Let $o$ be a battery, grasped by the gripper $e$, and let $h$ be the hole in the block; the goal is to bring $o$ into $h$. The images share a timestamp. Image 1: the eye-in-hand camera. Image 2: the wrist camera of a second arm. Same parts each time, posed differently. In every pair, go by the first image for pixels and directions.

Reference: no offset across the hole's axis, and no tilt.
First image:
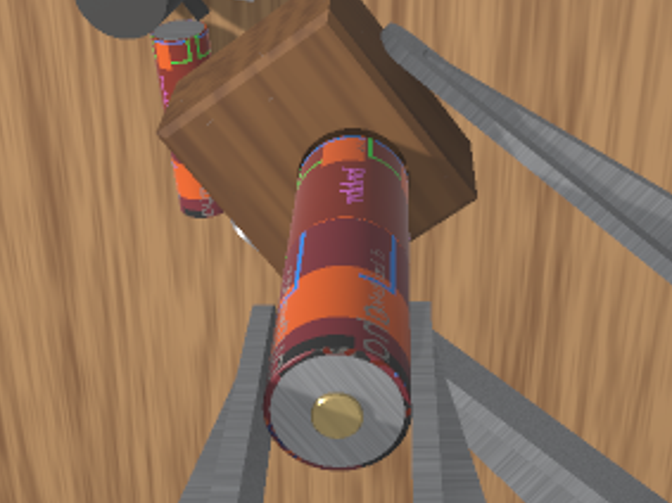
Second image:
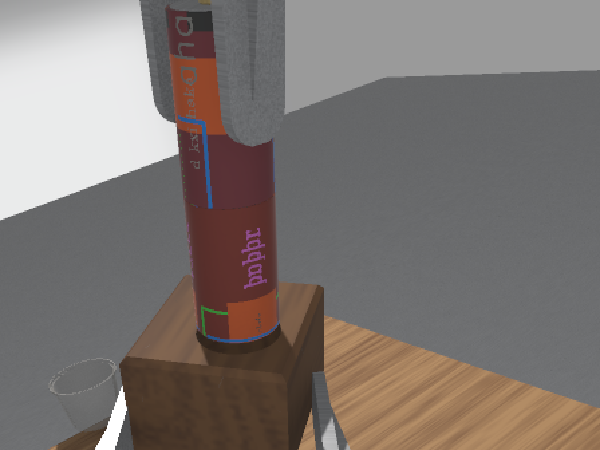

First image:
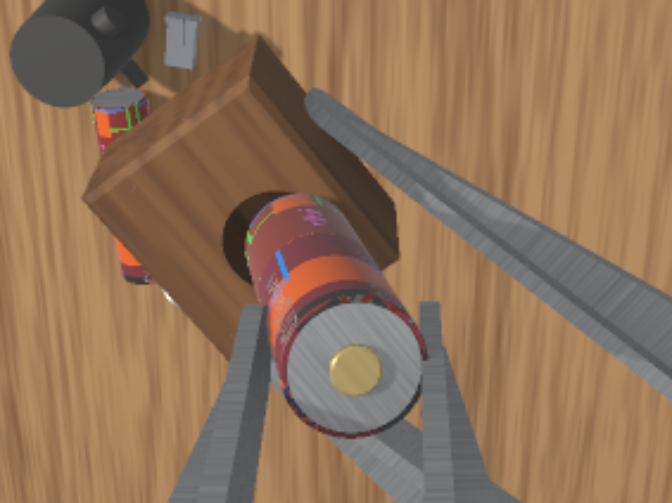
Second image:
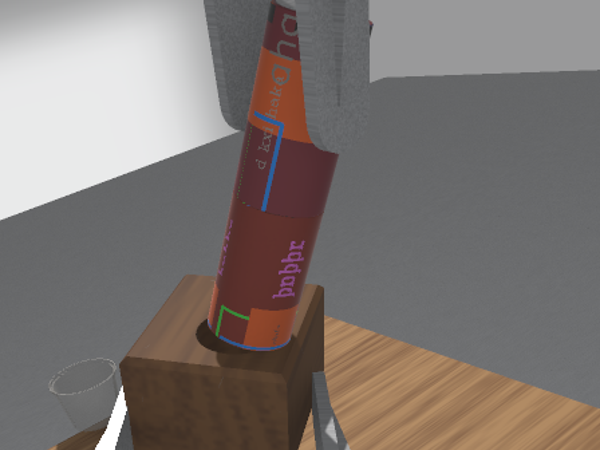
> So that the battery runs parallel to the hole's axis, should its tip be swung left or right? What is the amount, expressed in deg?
7 degrees right
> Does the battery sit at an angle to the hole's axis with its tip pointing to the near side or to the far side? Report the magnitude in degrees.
12 degrees to the far side
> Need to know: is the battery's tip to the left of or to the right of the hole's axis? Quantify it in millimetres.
3.8 mm right
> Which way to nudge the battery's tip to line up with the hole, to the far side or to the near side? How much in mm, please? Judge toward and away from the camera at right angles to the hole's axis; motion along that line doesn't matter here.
0.6 mm to the far side

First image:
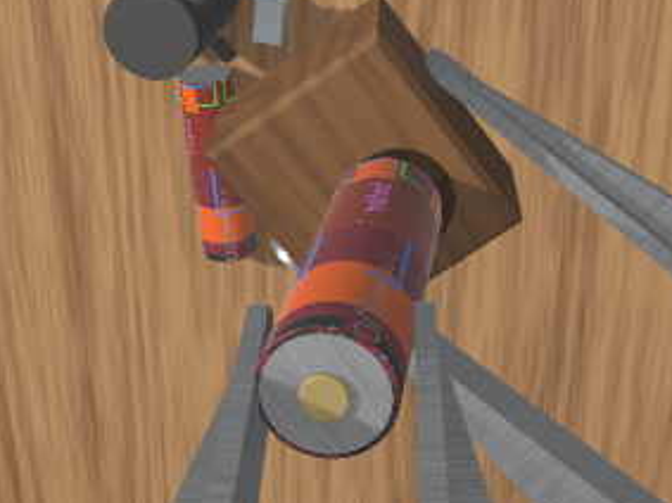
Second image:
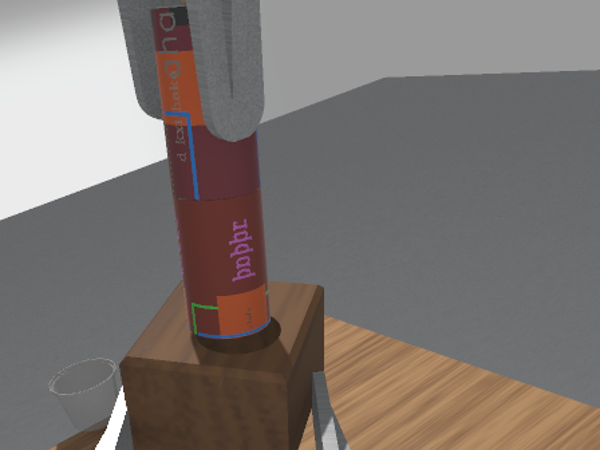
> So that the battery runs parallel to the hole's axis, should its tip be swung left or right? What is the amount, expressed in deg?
6 degrees left
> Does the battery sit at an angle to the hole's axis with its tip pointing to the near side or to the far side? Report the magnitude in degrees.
3 degrees to the far side
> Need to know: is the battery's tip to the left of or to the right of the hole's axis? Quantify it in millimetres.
2.0 mm left
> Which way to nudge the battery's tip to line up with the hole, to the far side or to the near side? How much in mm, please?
0.9 mm to the near side

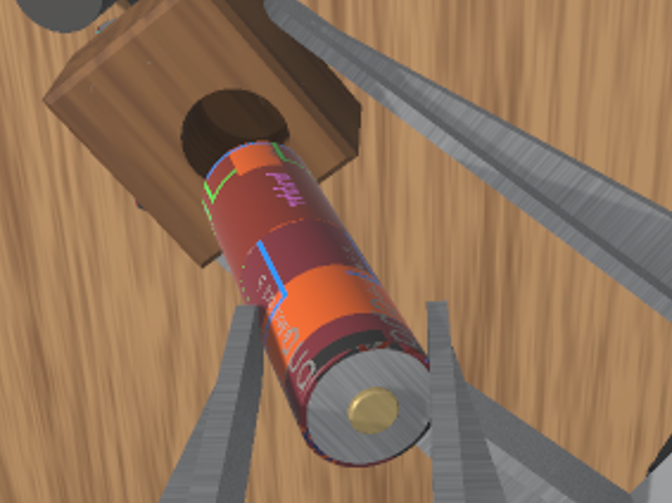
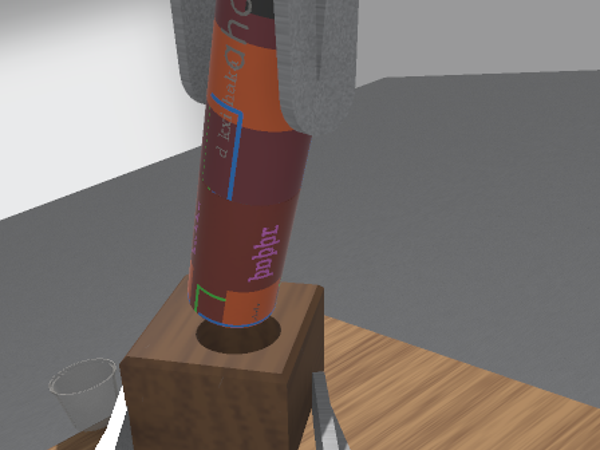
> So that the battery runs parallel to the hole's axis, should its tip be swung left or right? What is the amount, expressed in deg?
17 degrees right
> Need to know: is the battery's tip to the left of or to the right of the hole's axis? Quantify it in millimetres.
5.7 mm right
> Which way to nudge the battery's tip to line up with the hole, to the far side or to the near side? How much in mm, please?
2.8 mm to the near side
